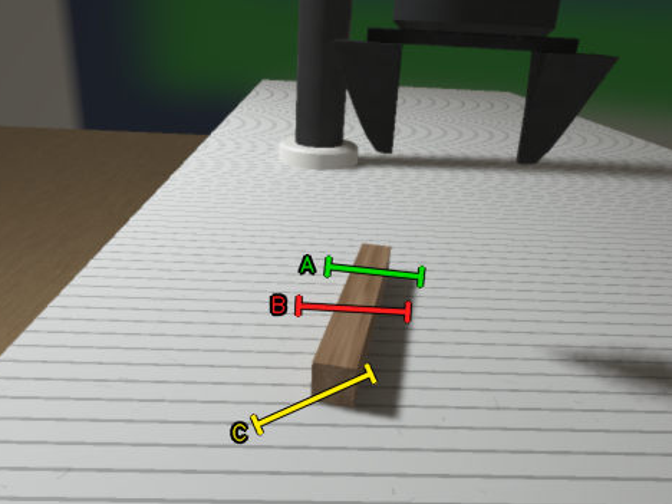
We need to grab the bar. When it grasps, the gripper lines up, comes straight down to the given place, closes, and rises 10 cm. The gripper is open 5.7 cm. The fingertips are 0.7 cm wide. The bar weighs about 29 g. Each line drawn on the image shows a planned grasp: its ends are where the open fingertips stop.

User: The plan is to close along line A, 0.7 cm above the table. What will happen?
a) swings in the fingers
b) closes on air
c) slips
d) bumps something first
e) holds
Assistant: e
